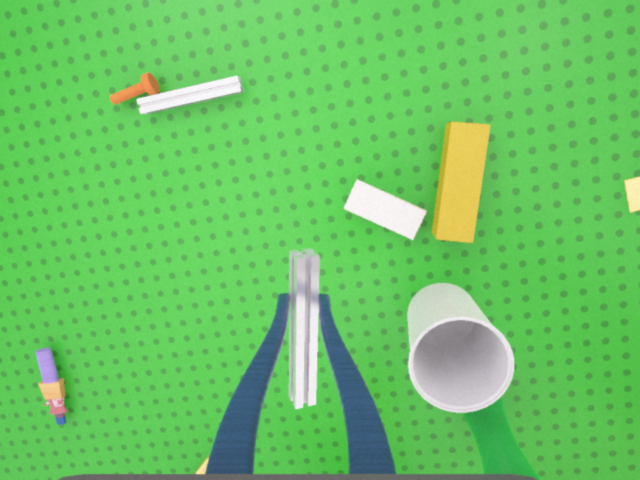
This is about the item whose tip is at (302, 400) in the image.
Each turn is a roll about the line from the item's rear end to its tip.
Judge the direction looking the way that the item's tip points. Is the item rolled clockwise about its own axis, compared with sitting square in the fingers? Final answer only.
No
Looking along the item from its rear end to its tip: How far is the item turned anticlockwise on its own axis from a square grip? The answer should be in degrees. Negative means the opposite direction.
21
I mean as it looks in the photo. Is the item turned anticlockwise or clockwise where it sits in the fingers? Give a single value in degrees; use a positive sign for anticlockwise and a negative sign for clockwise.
21
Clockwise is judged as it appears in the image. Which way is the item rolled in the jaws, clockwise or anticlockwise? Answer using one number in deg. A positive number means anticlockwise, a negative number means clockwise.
21
